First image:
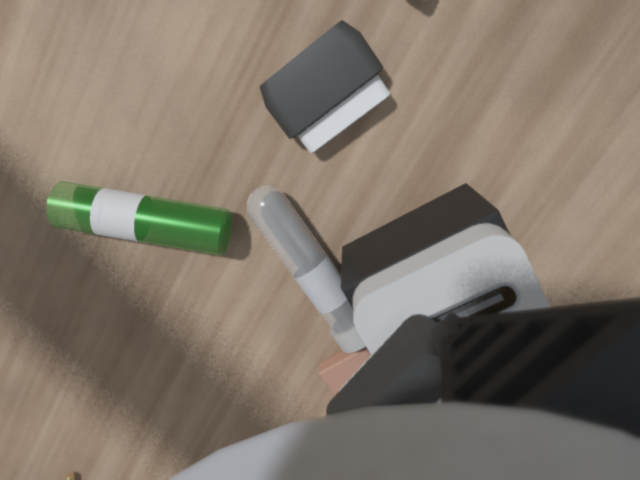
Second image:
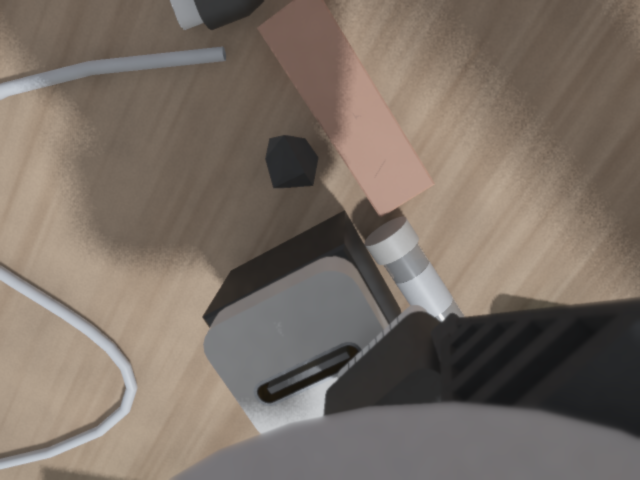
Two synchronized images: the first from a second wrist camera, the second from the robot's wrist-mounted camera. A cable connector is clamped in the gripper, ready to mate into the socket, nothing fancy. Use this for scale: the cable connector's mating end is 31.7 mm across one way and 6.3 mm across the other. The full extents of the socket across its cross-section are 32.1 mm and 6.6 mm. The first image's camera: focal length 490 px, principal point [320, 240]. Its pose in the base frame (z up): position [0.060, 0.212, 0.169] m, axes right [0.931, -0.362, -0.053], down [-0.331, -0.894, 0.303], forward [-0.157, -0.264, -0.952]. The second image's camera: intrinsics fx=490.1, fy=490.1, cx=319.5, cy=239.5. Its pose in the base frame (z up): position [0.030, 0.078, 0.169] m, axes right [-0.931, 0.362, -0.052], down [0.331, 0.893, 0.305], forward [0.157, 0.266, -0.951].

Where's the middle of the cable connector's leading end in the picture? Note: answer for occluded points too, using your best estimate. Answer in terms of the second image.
[381, 346]
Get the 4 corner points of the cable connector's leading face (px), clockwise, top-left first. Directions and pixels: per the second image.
[334, 375], [414, 300], [432, 314], [351, 388]
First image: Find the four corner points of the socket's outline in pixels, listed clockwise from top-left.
[397, 334], [509, 281], [520, 302], [408, 353]
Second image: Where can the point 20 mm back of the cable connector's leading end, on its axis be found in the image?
[385, 399]
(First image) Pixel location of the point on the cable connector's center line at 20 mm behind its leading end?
[388, 400]
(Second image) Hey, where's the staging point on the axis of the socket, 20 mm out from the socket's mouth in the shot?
[301, 422]
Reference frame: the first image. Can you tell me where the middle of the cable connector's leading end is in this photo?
[381, 360]
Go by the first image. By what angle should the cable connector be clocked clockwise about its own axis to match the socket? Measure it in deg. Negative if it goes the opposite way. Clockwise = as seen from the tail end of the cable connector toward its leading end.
21
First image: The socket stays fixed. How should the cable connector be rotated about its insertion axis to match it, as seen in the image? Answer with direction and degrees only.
clockwise 21 degrees
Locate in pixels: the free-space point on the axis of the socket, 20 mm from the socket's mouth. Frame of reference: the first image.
[476, 359]
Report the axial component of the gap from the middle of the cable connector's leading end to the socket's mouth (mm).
3 mm
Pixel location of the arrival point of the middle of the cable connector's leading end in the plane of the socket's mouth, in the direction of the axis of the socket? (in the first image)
[380, 354]
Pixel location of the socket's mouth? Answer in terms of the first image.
[457, 318]
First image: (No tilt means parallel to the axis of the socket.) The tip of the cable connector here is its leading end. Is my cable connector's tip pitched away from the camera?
Yes.
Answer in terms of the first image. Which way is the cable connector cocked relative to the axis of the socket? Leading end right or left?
Left
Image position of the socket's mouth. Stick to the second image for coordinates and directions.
[307, 374]
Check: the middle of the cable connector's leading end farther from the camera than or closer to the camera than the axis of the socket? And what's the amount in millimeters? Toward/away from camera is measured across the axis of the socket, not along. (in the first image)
Farther, 5 mm
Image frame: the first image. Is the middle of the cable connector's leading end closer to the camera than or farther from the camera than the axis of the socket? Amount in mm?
Farther, 5 mm
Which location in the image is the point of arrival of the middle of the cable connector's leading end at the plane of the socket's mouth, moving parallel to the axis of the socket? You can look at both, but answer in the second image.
[380, 340]
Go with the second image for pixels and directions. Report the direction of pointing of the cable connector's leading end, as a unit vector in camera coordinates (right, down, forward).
[0.07, -0.40, 0.91]
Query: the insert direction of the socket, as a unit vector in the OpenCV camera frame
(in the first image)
[0.05, -0.30, 0.95]
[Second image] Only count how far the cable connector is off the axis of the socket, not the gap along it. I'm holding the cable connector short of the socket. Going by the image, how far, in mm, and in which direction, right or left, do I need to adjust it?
20 mm, left
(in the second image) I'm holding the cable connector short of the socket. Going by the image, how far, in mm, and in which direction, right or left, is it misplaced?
20 mm, right
